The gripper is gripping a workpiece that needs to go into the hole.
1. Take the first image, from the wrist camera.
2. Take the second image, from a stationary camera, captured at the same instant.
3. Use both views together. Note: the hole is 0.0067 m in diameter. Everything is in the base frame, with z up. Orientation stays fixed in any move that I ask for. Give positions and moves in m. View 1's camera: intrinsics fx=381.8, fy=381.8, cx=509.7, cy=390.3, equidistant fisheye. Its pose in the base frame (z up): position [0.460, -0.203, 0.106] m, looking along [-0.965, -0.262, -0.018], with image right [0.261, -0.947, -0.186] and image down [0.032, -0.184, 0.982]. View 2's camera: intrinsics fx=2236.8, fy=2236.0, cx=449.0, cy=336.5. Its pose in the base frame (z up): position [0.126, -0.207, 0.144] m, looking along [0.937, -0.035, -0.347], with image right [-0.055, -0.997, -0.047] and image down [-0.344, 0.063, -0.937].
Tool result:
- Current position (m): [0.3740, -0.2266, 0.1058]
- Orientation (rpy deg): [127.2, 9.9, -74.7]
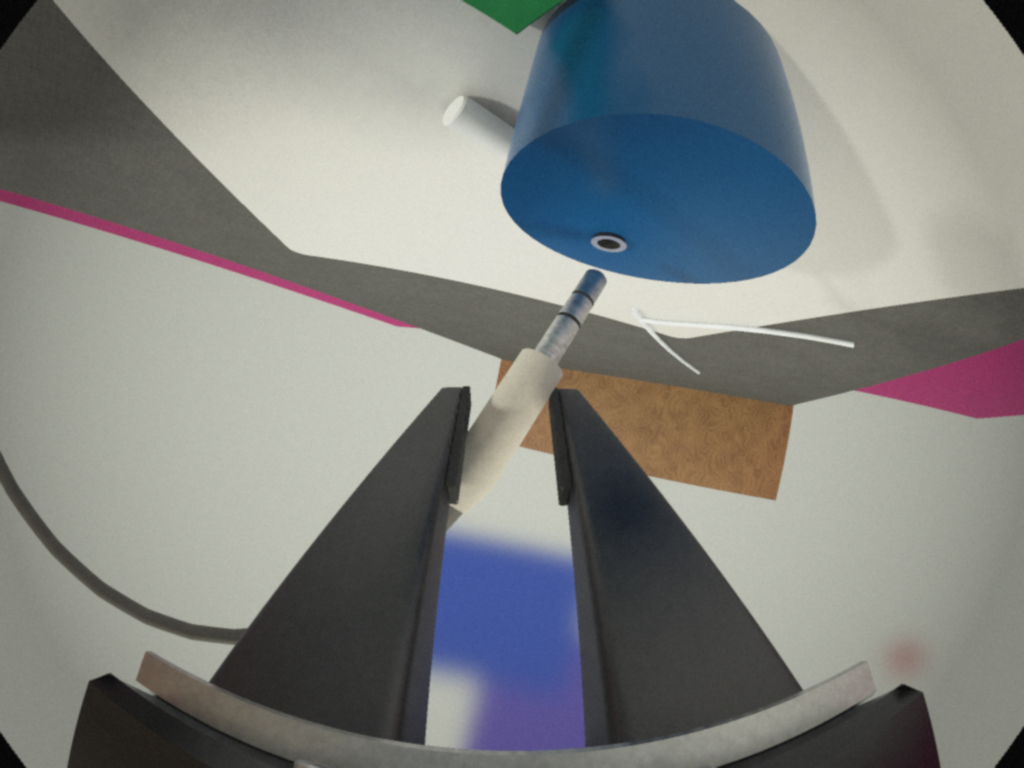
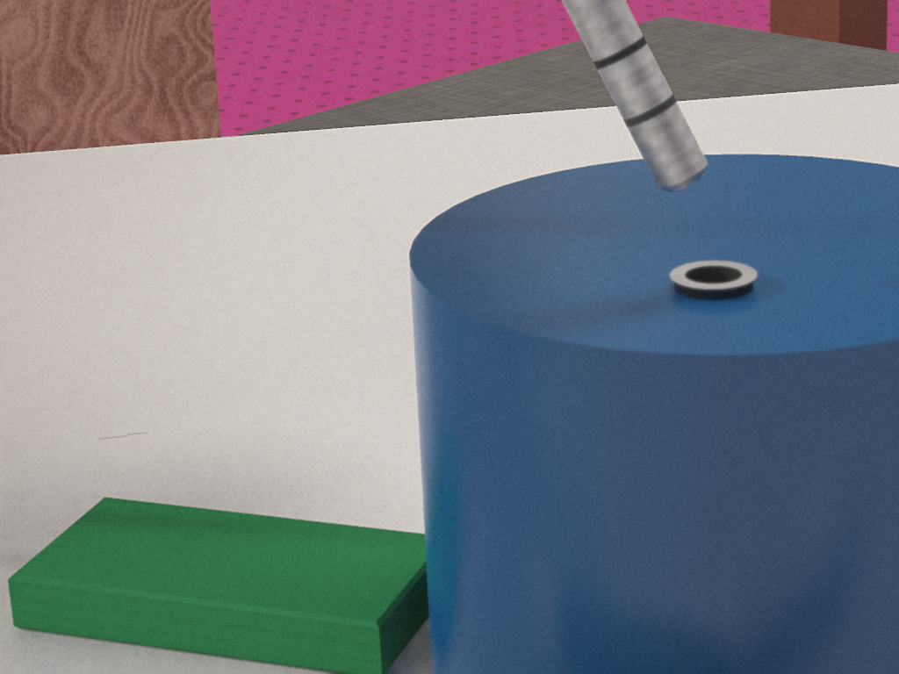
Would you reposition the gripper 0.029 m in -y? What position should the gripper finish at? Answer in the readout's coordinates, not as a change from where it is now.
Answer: [0.3740, -0.2556, 0.1058]
